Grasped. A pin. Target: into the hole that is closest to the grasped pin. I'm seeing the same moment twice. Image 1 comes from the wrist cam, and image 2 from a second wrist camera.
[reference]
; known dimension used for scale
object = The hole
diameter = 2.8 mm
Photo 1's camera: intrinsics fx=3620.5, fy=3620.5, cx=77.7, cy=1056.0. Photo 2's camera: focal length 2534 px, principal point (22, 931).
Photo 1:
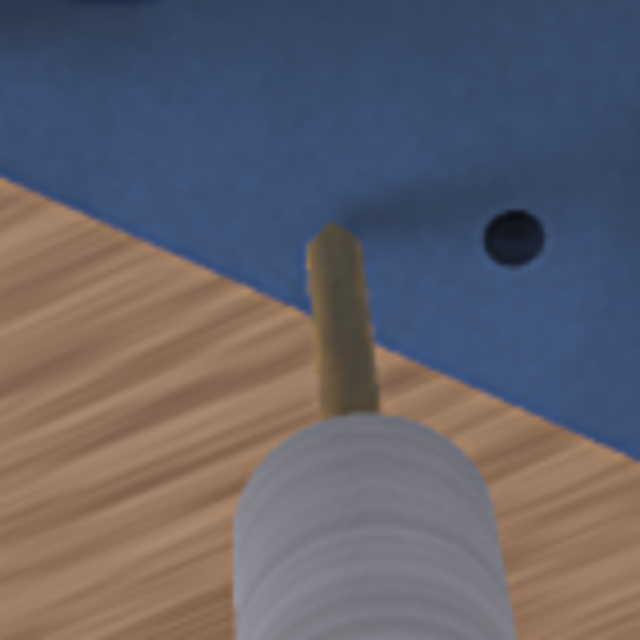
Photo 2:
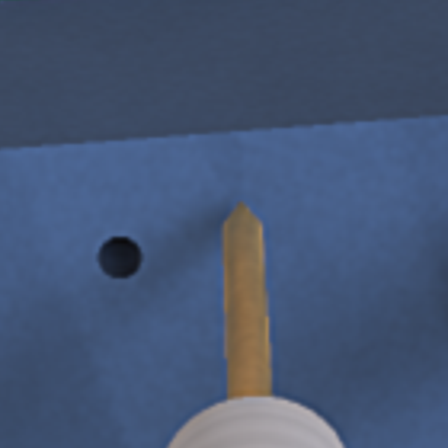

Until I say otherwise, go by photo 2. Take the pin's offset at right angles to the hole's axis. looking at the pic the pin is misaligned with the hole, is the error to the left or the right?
to the right

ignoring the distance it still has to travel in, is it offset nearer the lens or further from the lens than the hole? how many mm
nearer the lens, 3.7 mm

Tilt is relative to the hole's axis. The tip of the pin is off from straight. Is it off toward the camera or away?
toward

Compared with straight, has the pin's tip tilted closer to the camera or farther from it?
Closer to the camera.

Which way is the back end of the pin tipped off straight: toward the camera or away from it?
The back end is tipped away from the camera.
